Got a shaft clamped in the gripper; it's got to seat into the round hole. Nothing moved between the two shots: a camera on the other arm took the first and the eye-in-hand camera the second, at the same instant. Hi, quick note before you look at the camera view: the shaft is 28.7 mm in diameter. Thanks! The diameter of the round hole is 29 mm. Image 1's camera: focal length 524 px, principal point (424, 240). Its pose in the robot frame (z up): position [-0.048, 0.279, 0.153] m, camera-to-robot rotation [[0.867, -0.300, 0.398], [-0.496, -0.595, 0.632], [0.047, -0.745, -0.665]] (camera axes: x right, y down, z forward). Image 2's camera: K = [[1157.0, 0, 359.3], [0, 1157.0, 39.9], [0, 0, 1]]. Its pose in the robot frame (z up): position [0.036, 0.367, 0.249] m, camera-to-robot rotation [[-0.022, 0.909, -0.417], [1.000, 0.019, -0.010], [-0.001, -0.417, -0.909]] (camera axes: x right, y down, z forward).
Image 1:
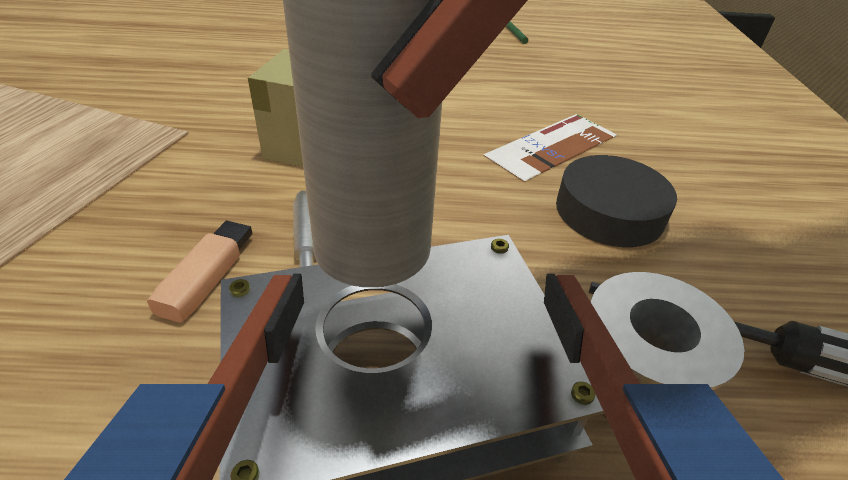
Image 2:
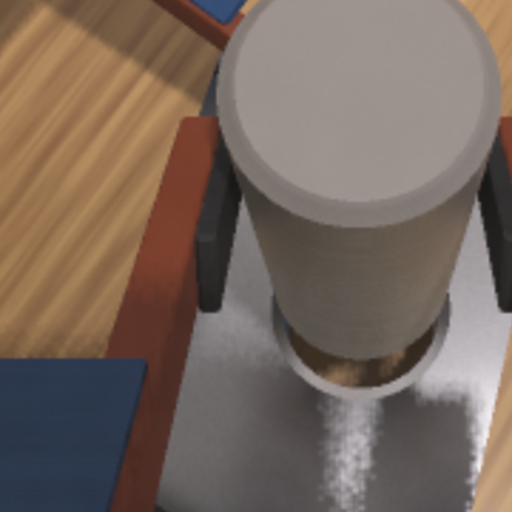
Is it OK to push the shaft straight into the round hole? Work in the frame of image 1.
Yes. It's lined up and straight, so slide it straight in.
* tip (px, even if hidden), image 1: (372, 251)
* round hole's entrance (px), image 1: (374, 323)
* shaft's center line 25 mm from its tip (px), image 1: (371, 167)
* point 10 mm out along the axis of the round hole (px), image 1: (373, 300)
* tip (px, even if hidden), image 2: (360, 270)
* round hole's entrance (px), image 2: (360, 306)
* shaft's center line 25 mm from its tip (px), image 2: (360, 229)
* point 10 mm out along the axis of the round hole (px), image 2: (360, 294)
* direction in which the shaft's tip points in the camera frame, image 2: [0.00, 0.41, 0.91]
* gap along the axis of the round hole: 28.2 mm
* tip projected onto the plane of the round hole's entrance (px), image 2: (360, 307)
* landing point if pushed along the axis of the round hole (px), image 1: (374, 323)
